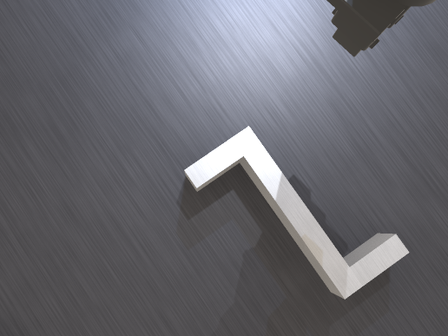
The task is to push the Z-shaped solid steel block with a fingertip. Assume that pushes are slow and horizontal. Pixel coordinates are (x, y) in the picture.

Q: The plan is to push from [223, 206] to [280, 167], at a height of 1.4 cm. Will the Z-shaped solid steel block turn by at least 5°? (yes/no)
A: yes
